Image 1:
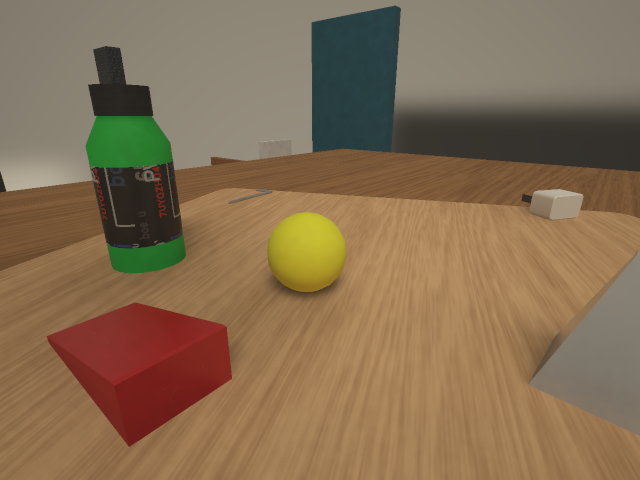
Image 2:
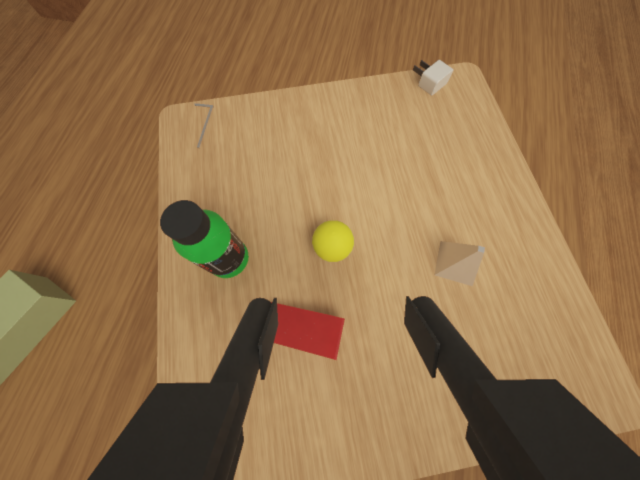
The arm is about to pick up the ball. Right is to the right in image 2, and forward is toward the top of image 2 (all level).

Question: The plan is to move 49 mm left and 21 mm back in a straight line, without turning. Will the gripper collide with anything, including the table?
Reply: No
